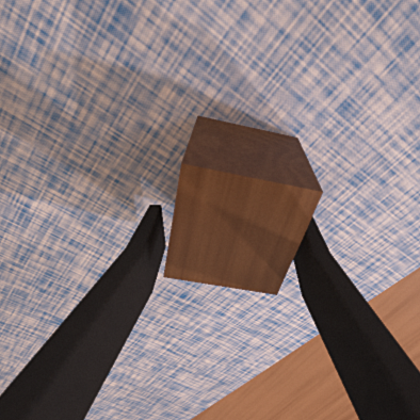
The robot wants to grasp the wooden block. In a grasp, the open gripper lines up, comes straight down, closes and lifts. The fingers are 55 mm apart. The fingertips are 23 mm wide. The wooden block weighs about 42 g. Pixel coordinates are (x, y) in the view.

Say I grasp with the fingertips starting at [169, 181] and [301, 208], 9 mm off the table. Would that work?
Yes
